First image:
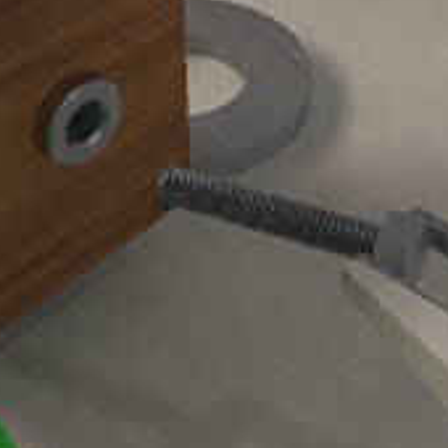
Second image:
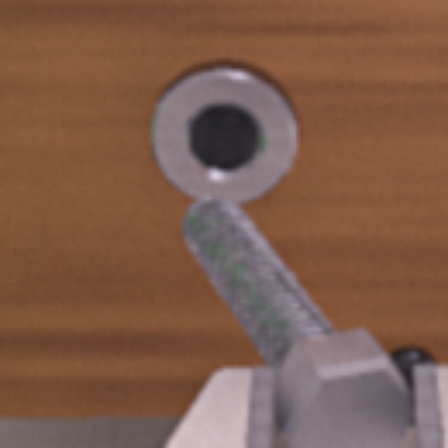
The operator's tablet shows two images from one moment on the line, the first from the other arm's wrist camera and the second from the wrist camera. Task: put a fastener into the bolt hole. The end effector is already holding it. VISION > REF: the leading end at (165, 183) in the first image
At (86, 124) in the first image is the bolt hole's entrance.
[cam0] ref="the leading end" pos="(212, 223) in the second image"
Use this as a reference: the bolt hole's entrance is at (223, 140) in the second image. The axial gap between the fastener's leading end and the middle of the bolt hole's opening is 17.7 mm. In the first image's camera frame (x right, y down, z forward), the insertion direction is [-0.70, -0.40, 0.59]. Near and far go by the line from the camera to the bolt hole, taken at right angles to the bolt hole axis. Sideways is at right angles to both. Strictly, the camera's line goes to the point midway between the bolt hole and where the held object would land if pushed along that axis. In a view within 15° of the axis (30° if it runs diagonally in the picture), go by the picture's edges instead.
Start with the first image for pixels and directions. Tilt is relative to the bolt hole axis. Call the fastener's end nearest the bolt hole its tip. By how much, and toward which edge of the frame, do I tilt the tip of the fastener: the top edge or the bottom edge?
17° toward the top edge

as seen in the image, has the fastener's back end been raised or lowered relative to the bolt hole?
it's been raised.

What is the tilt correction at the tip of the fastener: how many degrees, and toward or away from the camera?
10° away from the camera

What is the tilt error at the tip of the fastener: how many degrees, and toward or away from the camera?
10° toward the camera
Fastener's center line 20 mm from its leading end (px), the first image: (290, 219)
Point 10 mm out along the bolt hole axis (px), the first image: (130, 154)
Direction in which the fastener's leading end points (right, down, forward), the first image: [-0.90, -0.21, 0.39]
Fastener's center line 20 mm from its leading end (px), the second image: (276, 313)
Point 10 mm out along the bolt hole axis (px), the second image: (217, 180)
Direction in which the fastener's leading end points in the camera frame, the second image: [-0.33, -0.27, 0.90]
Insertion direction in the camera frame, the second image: [-0.01, -0.33, 0.94]
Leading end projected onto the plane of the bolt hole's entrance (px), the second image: (223, 148)
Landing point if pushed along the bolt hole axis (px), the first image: (87, 128)

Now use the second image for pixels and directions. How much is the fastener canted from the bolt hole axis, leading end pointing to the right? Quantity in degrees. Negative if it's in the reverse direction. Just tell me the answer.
-18

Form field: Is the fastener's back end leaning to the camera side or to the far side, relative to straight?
The back end leans 6° to the camera side.

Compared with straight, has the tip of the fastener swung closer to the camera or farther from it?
farther
